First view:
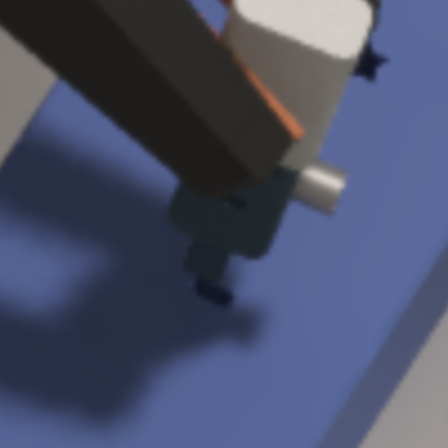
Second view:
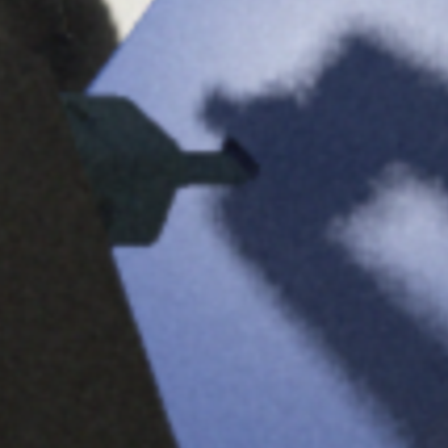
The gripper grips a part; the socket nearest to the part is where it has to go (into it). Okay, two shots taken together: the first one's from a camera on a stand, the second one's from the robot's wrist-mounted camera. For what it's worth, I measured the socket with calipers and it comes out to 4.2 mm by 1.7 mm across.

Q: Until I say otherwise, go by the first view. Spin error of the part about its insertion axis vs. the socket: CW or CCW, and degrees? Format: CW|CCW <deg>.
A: CCW 13
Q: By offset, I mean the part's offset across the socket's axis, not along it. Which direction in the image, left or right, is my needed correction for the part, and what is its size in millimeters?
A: Right, 0.8 mm
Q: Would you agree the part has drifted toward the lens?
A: No
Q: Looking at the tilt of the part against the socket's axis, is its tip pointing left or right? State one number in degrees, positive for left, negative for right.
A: +14
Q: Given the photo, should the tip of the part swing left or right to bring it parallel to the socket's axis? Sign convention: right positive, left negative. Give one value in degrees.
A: +14
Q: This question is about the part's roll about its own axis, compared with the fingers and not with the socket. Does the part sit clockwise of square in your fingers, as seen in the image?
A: No
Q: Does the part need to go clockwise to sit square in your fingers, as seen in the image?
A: Yes
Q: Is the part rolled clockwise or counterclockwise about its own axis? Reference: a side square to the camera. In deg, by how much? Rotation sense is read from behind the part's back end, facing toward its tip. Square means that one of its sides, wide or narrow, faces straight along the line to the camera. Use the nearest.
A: Hard to tell from this view: probably between 3° clockwise and 25° counterclockwise. I'd look again from closer, or from another side.
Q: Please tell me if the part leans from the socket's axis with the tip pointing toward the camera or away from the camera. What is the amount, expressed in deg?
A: 0°
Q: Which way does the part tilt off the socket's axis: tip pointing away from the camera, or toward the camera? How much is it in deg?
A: 0°
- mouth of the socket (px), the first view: (212, 292)
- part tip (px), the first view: (201, 272)
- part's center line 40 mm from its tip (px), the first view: (295, 29)
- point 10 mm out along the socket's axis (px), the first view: (208, 235)
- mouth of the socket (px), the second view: (240, 157)
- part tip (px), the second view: (233, 168)
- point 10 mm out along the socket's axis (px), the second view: (181, 163)
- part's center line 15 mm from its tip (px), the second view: (106, 168)
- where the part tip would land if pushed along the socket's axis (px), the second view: (247, 167)
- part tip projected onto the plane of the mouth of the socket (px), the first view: (202, 286)
